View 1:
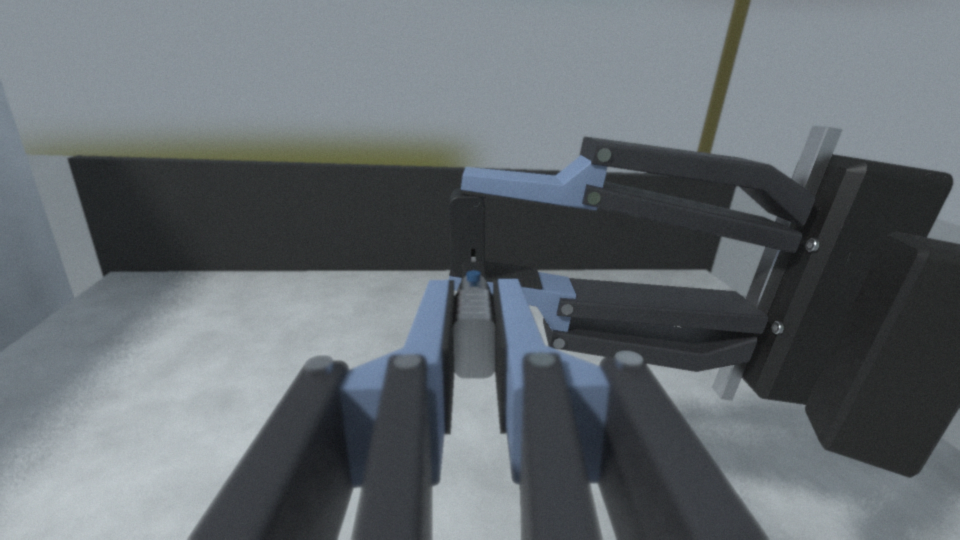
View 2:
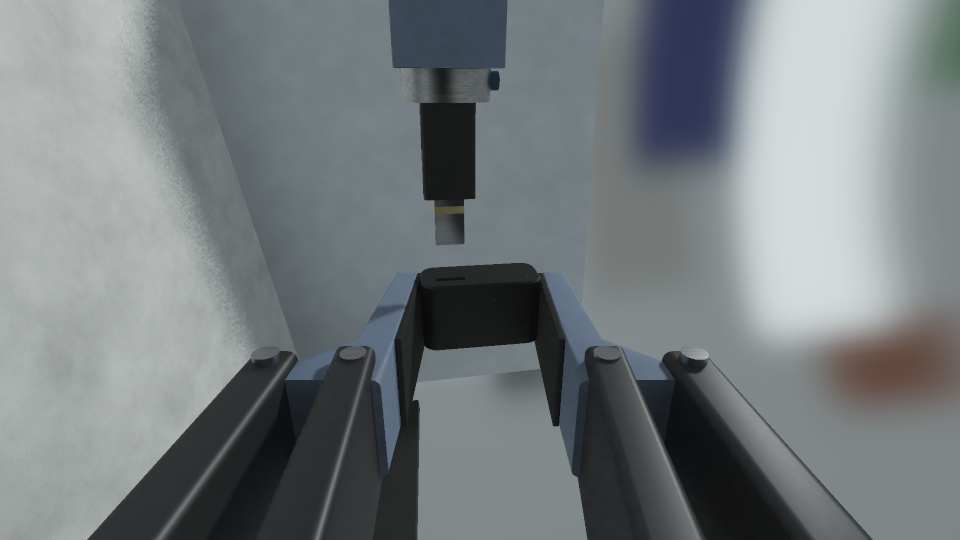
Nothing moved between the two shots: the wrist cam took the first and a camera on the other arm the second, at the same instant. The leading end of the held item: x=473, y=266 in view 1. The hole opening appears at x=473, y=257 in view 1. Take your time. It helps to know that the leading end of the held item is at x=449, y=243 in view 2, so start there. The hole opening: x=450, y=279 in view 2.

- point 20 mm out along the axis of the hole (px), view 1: x=473, y=276
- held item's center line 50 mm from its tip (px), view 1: x=474, y=332
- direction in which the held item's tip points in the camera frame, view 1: [-0.02, -0.34, 0.94]
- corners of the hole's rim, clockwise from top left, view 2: x=436, y=278, x=464, y=276, x=465, y=279, x=436, y=281
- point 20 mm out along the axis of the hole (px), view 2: x=449, y=201
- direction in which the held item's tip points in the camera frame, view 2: [-0.01, 0.92, 0.39]
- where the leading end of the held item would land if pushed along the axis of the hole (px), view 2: x=450, y=279
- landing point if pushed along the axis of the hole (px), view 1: x=473, y=257
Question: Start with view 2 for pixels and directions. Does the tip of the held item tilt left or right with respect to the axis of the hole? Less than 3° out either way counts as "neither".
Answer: neither
